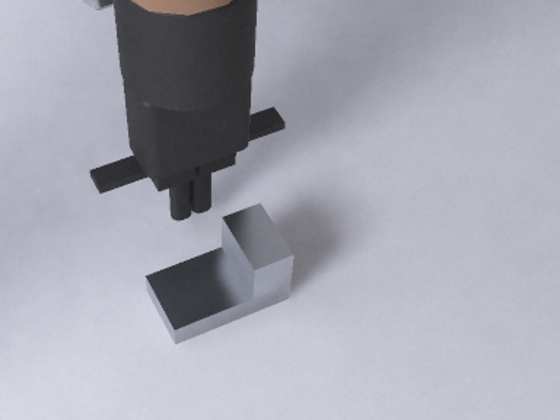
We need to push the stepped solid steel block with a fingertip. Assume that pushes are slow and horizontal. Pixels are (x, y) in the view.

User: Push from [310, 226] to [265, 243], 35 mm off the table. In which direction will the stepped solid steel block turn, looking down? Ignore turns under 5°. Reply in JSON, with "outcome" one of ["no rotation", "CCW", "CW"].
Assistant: {"outcome": "no rotation"}
